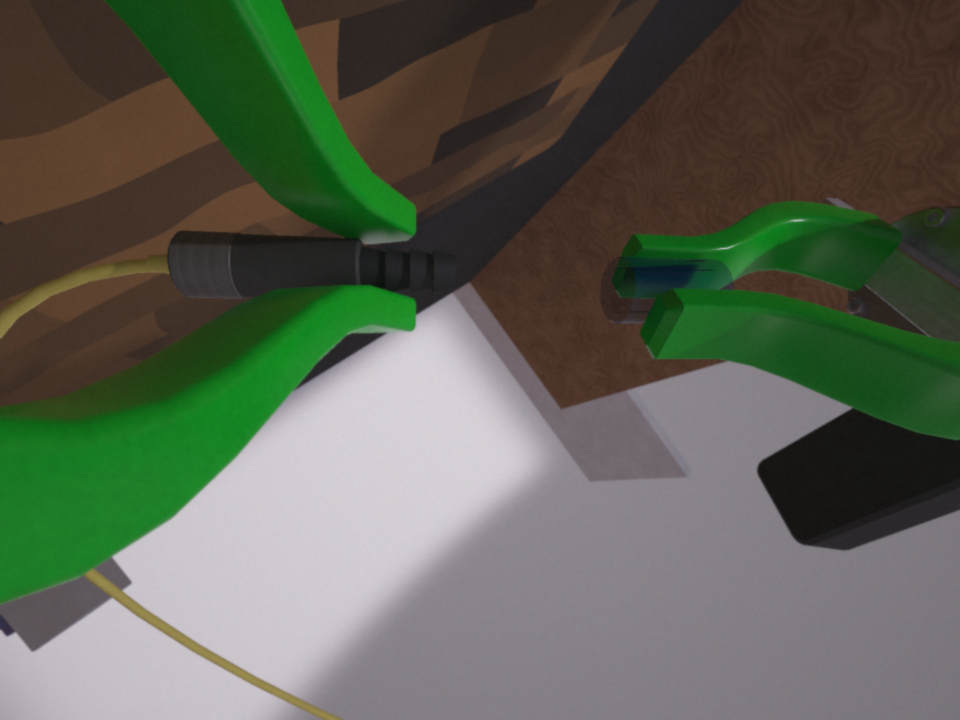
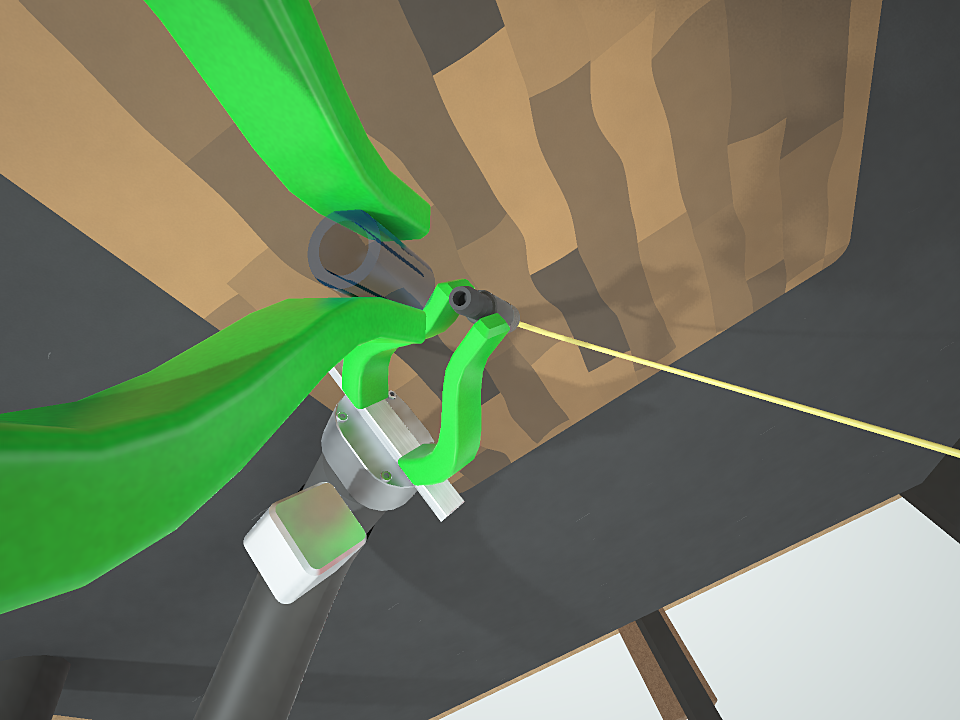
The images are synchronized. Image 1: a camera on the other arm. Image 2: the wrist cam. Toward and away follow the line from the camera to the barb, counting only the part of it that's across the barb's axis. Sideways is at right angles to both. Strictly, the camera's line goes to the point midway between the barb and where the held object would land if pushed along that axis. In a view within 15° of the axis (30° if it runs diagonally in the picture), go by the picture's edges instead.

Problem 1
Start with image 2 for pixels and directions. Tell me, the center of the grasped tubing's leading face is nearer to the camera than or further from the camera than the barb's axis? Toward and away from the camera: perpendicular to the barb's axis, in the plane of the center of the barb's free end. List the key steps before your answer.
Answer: Image 2: leading end at (405, 287), barb at (459, 298)
Image 1: leading end at (616, 290), barb at (454, 272)
Let g be the gap along the axis, d the offset away from image 2's camera, and s the offset downward in image 2
s ≈ 2.8 mm
In image 2 it looks 12.5 mm out along the axis: 0.4 g + 0.92 d - 0.02 s = 12.5
In image 1 it looks 37.0 mm out along the axis: 1.0 g + 0.02 d + 0.08 s = 37.0
Solving: g = 36.8 mm, d = -2.4 mm
Answer: Nearer
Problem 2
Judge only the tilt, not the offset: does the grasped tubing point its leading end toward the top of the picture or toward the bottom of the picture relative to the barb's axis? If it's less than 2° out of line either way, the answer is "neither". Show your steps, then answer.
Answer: Leading end at (405, 287)
20 mm back along its center line: (358, 257)
If it were straight, that would be at (354, 267)
The difference has a component of 10.5 px toward the top of the picture
At about 5.32 px/mm, that's 10.5 / 5.32 = 2.0 mm
Its rear end leans asin(2.0 / 20) = 6° that way, so its leading end points toward the bottom of the picture
Answer: Down
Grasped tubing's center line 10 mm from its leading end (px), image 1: (654, 290)
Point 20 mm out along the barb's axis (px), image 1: (542, 275)
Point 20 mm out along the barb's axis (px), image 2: (432, 286)
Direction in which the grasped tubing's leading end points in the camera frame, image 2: [0.28, 0.12, 0.95]
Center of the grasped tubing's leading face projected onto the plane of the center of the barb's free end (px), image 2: (463, 309)
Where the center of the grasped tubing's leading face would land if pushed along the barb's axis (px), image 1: (454, 286)
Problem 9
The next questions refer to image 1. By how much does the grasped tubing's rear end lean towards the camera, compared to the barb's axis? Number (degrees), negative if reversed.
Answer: -6
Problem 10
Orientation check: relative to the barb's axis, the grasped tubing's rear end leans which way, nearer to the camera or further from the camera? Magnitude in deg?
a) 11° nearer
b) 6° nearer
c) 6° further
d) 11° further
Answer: c
